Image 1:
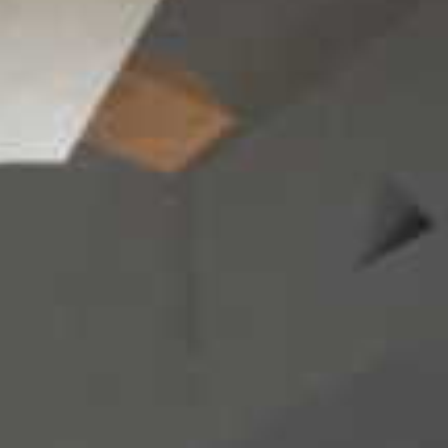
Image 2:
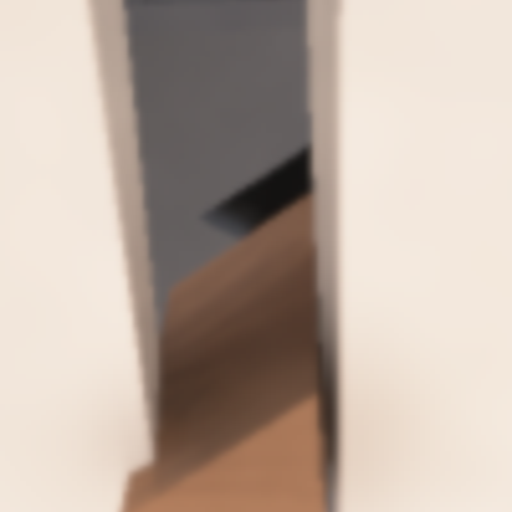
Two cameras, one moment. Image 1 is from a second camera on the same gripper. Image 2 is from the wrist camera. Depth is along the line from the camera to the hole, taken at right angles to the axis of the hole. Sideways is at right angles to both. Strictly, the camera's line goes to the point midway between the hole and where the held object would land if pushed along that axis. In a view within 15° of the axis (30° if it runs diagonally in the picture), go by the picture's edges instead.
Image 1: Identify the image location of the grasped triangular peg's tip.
[200, 123]
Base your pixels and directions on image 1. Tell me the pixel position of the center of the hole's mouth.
[391, 223]
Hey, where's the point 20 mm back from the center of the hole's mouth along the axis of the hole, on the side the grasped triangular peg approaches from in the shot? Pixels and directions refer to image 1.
[211, 141]
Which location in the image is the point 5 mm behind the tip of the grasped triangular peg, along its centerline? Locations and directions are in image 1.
[148, 101]
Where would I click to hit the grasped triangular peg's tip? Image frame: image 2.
[271, 281]
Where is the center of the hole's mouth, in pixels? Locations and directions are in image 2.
[292, 213]
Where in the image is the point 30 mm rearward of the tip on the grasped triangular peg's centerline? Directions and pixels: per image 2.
[257, 472]
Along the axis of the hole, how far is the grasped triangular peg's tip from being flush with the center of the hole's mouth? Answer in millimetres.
21.4 mm
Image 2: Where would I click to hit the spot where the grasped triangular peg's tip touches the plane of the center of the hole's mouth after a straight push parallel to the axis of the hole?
[276, 207]
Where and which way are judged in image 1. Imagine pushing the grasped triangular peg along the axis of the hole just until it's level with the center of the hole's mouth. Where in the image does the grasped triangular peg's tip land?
[393, 213]
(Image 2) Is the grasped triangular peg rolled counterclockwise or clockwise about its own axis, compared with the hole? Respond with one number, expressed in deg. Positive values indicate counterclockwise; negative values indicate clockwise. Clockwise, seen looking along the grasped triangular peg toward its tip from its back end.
1
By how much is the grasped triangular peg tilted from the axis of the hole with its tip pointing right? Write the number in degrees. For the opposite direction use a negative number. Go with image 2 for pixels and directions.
0
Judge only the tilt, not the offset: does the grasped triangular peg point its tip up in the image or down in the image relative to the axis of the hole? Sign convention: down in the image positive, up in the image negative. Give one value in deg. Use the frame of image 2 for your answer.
-2
